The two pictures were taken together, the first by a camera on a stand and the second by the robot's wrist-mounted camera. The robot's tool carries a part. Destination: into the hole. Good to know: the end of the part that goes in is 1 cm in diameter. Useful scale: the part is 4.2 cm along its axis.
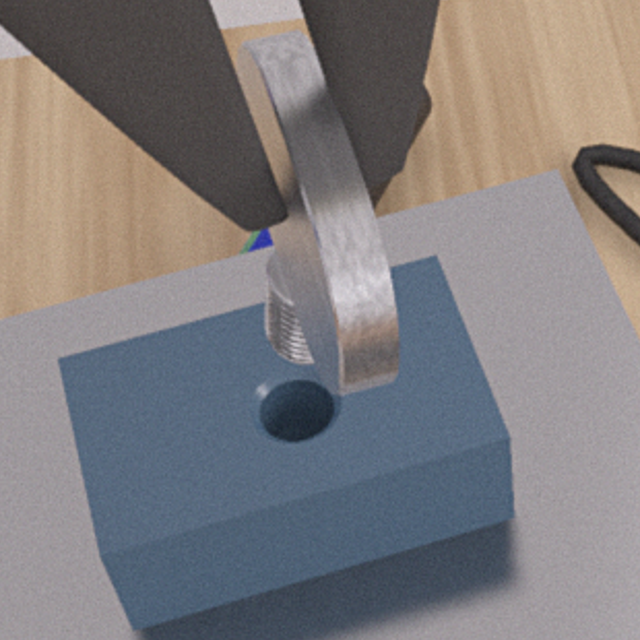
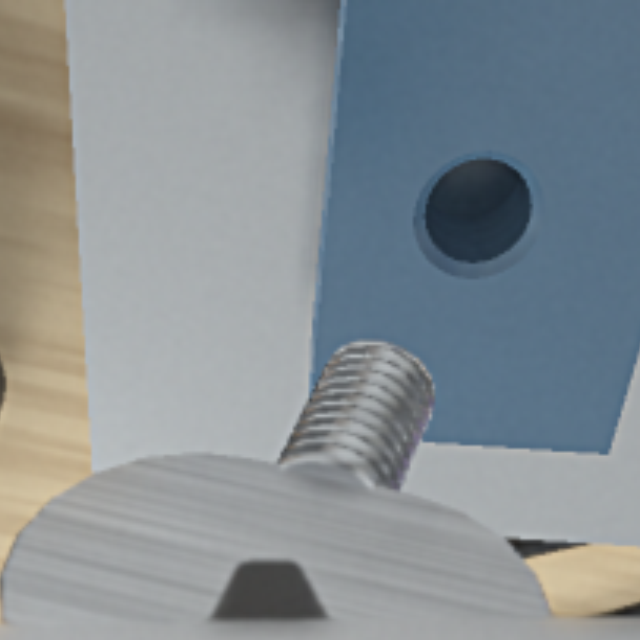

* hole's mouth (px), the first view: (295,405)
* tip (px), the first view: (306,328)
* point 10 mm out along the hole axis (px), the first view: (285,360)
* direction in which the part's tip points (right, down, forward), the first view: [-0.11, 0.38, 0.92]
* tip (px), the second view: (379,388)
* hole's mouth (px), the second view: (478,217)
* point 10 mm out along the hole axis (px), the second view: (486,266)
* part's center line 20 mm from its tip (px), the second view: (308,545)
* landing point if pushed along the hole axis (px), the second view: (374,237)
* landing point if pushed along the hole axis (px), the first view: (333,457)
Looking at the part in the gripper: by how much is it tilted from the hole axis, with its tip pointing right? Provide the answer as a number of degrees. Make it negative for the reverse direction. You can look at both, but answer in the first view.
-6
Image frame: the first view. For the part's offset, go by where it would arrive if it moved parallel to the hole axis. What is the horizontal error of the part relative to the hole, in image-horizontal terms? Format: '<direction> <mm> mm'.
right 3 mm
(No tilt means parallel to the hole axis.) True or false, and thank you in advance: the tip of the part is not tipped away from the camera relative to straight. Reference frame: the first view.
False
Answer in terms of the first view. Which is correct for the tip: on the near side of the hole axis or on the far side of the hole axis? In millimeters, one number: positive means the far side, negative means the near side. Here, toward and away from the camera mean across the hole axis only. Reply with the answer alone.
-10
